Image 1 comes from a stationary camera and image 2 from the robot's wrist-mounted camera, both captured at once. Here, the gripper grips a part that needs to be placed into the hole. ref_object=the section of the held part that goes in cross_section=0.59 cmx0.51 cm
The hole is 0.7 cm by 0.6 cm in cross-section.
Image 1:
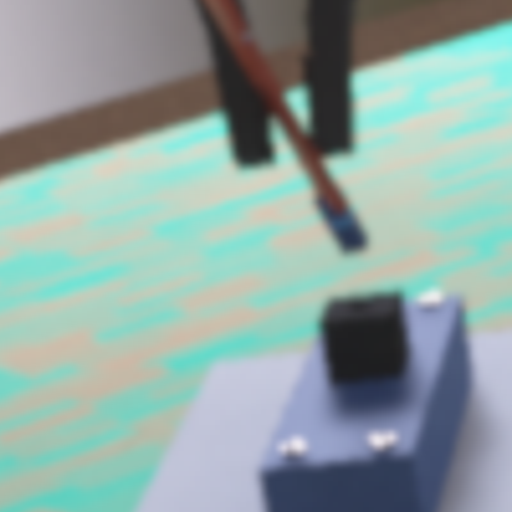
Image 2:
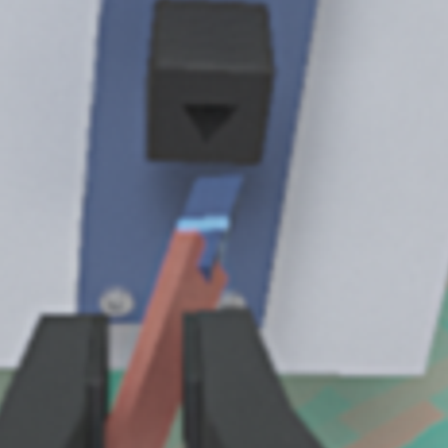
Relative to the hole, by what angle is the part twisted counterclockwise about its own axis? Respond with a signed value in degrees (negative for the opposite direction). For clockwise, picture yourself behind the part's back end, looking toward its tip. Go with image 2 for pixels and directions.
31
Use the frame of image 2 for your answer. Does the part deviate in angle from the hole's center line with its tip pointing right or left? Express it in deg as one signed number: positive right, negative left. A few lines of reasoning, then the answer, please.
Tip at (226, 186)
20 mm back along its center line: (168, 347)
If it were straight, that would be at (235, 339)
The difference has a component of 68.0 px left
At about 10.15 px/mm, that's 68.0 / 10.15 = 6.7 mm
Its back end leans asin(6.7 / 20) = 20° that way, so its tip points right
=> 20
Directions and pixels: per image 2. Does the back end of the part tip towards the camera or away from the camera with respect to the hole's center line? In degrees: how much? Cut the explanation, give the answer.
6° away
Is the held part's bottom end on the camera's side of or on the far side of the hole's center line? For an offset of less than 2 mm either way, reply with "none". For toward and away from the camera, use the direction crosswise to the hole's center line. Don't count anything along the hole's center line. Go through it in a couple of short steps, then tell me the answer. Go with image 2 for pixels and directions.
Image 2: tip at (226, 186), hole at (209, 117)
Image 1: tip at (360, 248), hole at (360, 305)
Let g be the gap along the axis, d the offset away from image 2's camera, and s the offset to the right in image 2
s ≈ 1.5 mm
In image 2 it looks 7.4 mm out along the axis: 0.68 g + 0.73 d = 7.4
In image 1 it looks 10.1 mm out along the axis: 0.96 g - 0.27 d - 0.01 s = 10.1
Solving: g = 10.6 mm, d = 0.3 mm
=> none
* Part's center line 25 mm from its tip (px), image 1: (293, 131)
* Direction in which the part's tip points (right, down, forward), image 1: [0.47, 0.79, 0.40]
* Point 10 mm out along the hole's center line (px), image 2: (212, 182)
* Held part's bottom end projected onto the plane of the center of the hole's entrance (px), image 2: (222, 119)
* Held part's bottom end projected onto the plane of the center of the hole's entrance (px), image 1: (368, 304)
